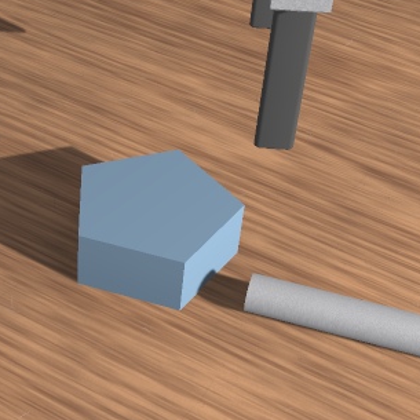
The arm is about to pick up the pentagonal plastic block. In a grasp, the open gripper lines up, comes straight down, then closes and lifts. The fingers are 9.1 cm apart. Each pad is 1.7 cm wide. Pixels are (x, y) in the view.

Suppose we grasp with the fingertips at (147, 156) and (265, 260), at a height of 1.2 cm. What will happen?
It's held firmly, and lifts cleanly.
